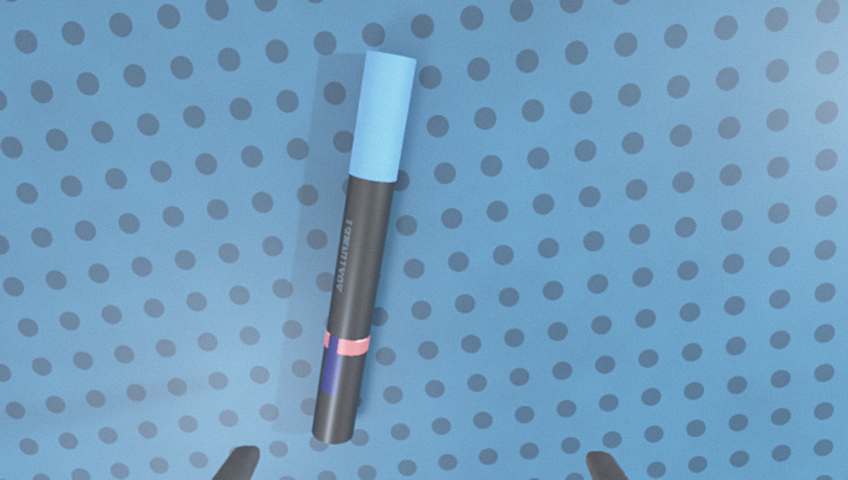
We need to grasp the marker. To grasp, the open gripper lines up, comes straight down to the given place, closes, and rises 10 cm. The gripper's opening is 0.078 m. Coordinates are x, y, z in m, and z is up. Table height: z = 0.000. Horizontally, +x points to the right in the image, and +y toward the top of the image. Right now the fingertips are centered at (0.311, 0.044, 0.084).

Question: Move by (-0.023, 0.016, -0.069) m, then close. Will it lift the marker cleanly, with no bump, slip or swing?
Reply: No

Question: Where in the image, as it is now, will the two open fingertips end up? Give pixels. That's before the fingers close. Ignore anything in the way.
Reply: (246, 291) and (470, 295)
